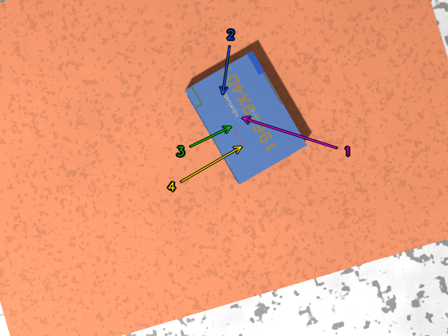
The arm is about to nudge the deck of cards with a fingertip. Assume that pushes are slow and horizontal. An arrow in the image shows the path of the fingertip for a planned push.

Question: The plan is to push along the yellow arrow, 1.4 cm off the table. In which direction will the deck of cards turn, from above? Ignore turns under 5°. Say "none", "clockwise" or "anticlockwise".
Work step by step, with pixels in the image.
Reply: The push goes from [181, 181] to [241, 146].
In the image, it goes mostly right.
The center of mass is at [244, 117].
The push's line passes below the center of mass.
Pushing right, below the center of mass, turns it counterclockwise.
Answer: anticlockwise
